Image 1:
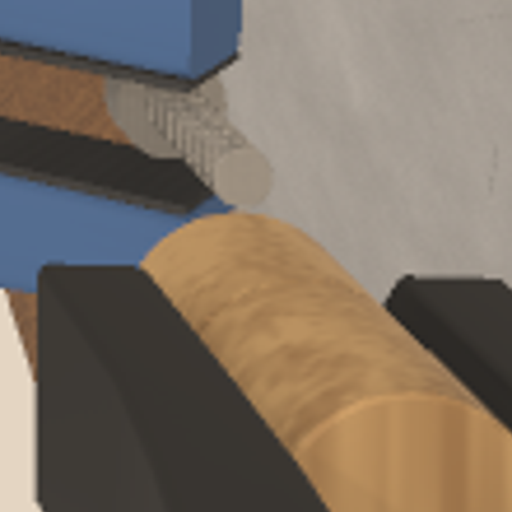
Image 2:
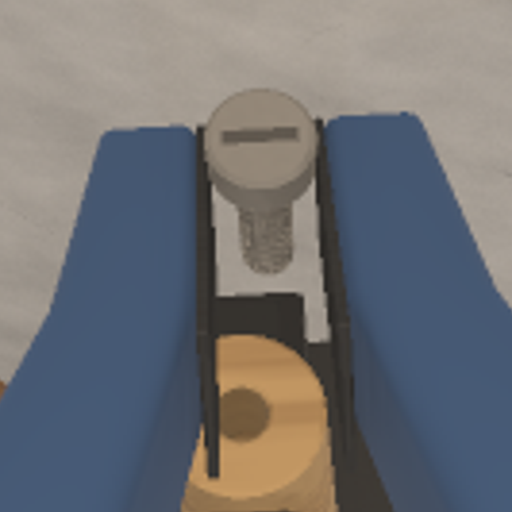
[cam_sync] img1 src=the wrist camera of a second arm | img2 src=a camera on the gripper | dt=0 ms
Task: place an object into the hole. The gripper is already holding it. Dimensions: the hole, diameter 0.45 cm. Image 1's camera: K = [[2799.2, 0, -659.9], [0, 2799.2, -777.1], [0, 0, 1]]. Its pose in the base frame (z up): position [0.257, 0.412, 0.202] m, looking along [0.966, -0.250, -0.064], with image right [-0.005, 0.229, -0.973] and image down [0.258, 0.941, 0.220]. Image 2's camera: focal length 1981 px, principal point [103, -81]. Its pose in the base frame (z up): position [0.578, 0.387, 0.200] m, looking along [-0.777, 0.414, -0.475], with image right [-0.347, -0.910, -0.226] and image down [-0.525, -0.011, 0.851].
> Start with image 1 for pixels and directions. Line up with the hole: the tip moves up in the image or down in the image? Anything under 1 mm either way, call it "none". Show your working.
Tip at [243, 178], hole at [237, 330]
Gap along the axis ≈ 17.4 mm
Pushed straight in, it lands at [335, 270]
Its miss has a component of 60.2 px up in the image
Scale that way ≈ 17.57 px/mm
Offset = 60.2 / 17.57 = 3.4 mm
Answer: down

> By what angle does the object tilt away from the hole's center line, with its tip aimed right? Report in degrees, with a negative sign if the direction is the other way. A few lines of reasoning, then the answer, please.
Tip at [243, 178]
10 mm back along its center line: [195, 128]
If it were straight, that would be at [198, 133]
The difference has a component of 3.1 px left
At about 14.9 px/mm, that's 3.1 / 14.9 = 0.2 mm
Its rear end leans asin(0.2 / 10) = 1° that way, so its tip points right
Answer: 1

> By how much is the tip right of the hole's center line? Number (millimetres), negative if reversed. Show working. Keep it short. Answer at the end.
Tip at [243, 178], hole at [237, 330]
Gap along the axis ≈ 17.4 mm
Pushed straight in, it lands at [335, 270]
Its miss has a component of 98.8 px right
Scale that way ≈ 17.44 px/mm
Offset = 98.8 / 17.44 = 5.7 mm
Answer: 5.7

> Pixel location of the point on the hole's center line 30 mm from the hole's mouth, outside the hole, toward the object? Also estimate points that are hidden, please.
[104, 172]

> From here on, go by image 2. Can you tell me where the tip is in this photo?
[267, 252]

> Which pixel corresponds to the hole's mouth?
[240, 412]

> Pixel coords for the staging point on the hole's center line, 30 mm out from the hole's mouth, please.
[209, 250]

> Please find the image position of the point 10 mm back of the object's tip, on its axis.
[263, 193]

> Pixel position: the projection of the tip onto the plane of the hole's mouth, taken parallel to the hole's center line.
[280, 344]
